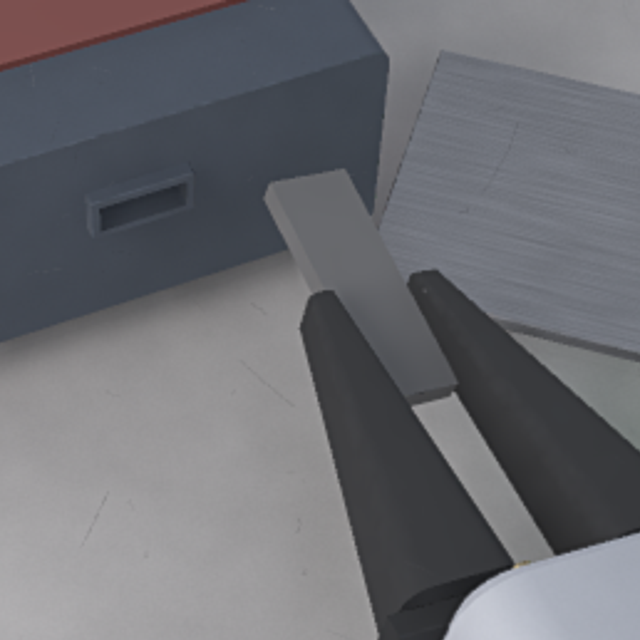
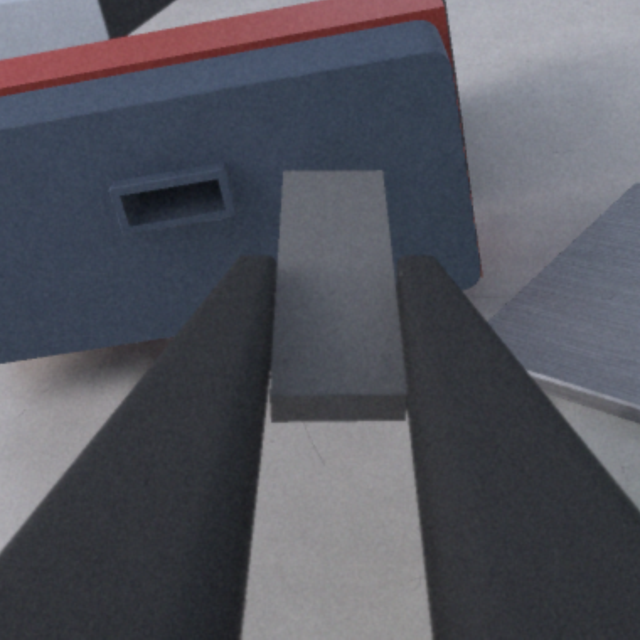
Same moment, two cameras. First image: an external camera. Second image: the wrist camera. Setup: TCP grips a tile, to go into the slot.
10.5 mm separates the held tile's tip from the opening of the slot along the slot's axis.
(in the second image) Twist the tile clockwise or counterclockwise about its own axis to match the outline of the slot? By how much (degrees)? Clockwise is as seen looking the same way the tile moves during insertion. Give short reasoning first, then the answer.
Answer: Across its tip, its midline runs from (283, 182) to (382, 181)
Matched to the slot, that would run from (284, 190) to (381, 174)
So it's rolled about 11° clockwise
Answer: counterclockwise, 11 deg

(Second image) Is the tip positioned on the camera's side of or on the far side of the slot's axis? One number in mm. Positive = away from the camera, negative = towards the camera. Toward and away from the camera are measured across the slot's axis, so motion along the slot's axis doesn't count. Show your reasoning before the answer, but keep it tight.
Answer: The second image: tip at (333, 182), slot at (173, 203)
The first image: tip at (304, 182), slot at (144, 206)
Let g be the gap along the axis, d the offset away from the second image's camera, and s the offset to the right in the second image
s ≈ 33.0 mm
In the second image it looks -16.5 mm out along the axis: 0.45 g + 0.88 d - 0.15 s = -16.5
In the first image it looks 14.0 mm out along the axis: 0.76 g + 0.47 d + 0.44 s = 14.0
Solving: g = 10.9 mm, d = -18.7 mm
Answer: -18.7

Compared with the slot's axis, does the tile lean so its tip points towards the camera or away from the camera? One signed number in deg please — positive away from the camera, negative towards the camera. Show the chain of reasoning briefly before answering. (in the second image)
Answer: Tip at (333, 182)
50 mm back along its center line: (337, 344)
If it were straight, that would be at (329, 306)
The difference has a component of 38.2 px away from the camera
At about 5.26 px/mm, that's 38.2 / 5.26 = 7.3 mm
Its tail end leans asin(7.3 / 50) = 8° that way, so its tip points towards the camera
Answer: -8

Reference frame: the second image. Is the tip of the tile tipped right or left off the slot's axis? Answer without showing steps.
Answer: left
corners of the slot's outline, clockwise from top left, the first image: (99, 208), (187, 181), (188, 204), (101, 231)
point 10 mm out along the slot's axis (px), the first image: (160, 235)
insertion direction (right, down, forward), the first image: [-0.42, -0.78, 0.47]
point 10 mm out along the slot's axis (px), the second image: (165, 222)
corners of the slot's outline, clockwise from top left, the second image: (119, 195), (217, 178), (226, 210), (129, 226)
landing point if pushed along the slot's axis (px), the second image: (333, 163)
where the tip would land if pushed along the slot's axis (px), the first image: (286, 154)

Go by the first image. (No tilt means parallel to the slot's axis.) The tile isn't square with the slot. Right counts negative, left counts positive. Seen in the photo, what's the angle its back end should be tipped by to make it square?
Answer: -4°

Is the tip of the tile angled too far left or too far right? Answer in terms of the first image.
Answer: Too far right
